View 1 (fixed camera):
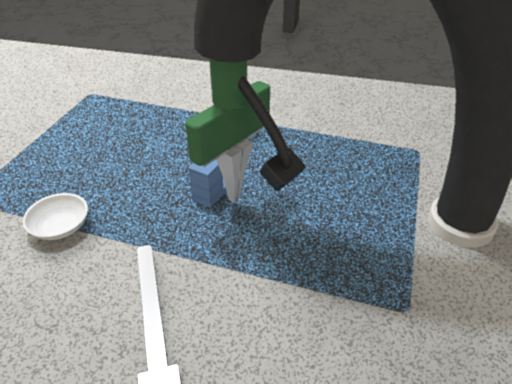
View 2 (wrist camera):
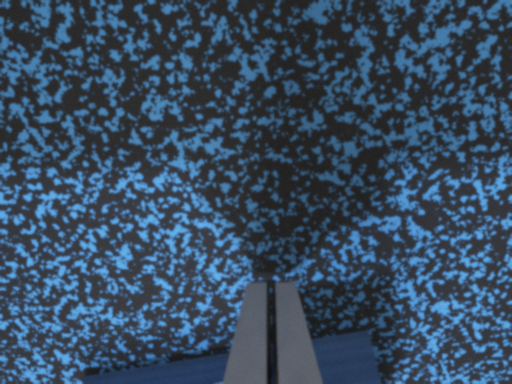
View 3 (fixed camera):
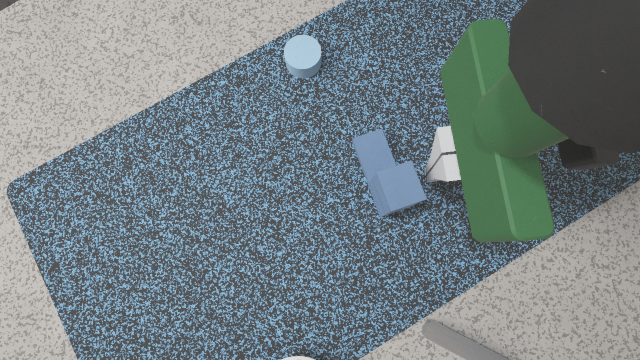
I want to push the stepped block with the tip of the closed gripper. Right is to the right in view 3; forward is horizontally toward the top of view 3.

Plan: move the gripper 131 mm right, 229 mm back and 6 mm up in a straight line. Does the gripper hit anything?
No.
